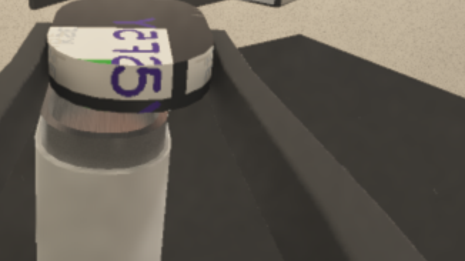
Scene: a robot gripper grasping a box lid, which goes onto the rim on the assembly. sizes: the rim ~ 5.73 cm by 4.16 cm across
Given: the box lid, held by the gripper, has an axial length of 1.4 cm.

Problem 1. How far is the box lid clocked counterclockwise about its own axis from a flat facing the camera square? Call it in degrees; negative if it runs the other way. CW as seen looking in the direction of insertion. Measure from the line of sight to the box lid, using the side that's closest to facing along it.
1
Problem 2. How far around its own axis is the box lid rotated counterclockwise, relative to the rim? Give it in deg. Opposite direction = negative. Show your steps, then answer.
Across its bottom, its midline runs from (53, 63) to (205, 67)
Matched to the rim, that would run from (53, 64) to (204, 66)
So it's rolled about 1° clockwise
Final answer: -1
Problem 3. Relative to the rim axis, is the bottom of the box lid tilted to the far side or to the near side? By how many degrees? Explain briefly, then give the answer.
Bottom at (128, 65)
10 mm back along its center line: (129, 35)
If it were straight, that would be at (130, 35)
The difference has a component of 0.0 px to the near side
At about 1.14 px/mm, that's 0.0 / 1.14 = 0.0 mm
Its back end leans asin(0.0 / 10) = 0° that way
Final answer: 0°
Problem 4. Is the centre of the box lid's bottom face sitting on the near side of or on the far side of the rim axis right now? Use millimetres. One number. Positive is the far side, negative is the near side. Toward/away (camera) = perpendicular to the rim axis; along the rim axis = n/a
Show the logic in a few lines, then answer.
Bottom at (128, 65), rim at (104, 95)
Gap along the axis ≈ 17.1 mm
Pushed straight on, it lands at (126, 114)
Its miss has a component of 18.1 px to the near side
Scale that way ≈ 1.39 px/mm
Offset = 18.1 / 1.39 = 13.0 mm
Final answer: -13.0
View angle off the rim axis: 63°
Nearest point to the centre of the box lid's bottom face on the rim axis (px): (106, 48)
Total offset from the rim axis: 15.0 mm
